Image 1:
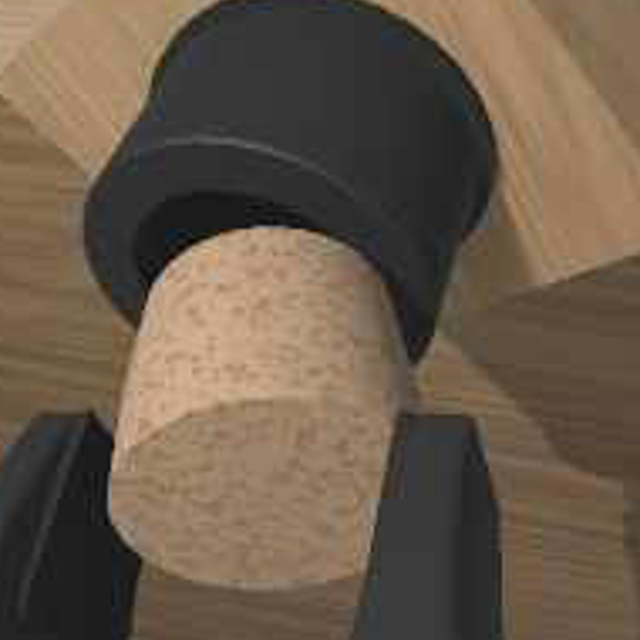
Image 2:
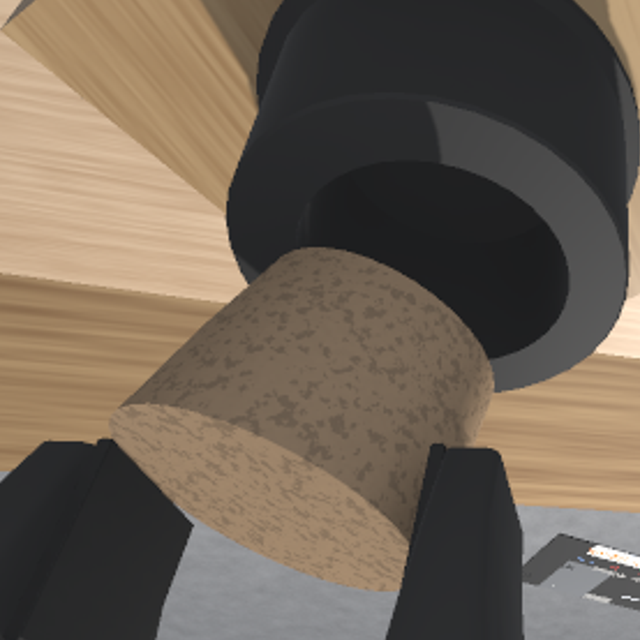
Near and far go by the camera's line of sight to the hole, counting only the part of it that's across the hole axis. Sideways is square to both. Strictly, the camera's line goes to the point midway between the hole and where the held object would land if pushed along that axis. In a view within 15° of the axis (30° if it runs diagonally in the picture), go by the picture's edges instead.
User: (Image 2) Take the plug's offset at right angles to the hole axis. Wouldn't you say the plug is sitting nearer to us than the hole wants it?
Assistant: No
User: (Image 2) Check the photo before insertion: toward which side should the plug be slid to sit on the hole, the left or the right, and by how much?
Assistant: The right, 4.5 mm
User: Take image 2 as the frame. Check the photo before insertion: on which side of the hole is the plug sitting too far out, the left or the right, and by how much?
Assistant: The left, 4.5 mm
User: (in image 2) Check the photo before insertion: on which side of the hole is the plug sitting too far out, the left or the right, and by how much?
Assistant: The left, 4.5 mm
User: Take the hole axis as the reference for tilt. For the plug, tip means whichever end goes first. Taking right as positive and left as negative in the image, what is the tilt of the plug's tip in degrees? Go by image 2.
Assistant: 18°
